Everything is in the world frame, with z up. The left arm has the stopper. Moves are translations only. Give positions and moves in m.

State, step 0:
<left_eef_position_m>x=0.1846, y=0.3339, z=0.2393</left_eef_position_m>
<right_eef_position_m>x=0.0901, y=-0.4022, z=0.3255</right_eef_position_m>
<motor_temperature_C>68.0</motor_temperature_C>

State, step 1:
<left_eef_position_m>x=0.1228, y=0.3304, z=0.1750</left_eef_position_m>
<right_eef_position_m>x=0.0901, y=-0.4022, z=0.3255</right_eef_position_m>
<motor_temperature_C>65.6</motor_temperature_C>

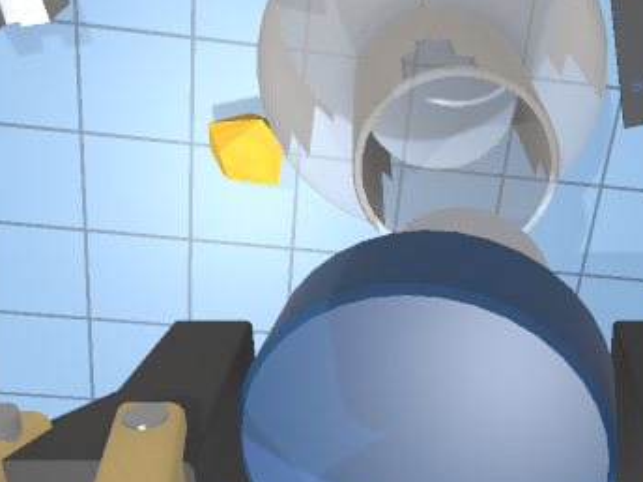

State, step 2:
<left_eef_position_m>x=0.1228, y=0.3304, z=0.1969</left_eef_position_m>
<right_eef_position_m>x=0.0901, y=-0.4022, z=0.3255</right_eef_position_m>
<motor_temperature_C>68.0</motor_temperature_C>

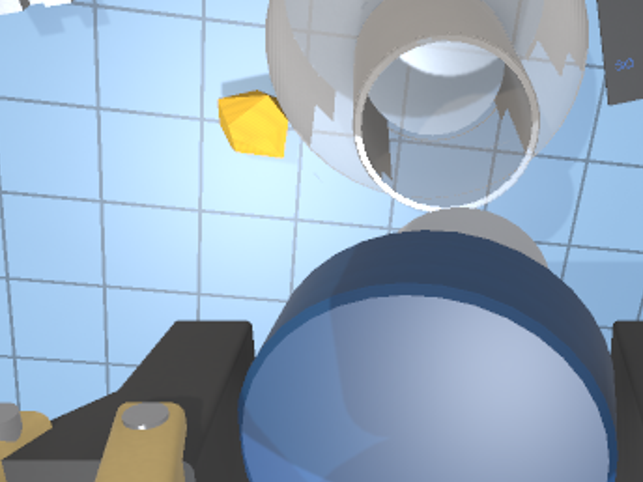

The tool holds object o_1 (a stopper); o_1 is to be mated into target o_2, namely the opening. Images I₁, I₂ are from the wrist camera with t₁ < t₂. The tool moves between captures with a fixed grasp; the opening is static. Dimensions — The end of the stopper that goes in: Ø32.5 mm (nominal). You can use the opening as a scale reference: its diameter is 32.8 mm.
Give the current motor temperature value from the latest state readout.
68.0 C
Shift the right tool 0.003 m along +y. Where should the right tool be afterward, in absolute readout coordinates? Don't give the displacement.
x=0.0901, y=-0.3992, z=0.3255
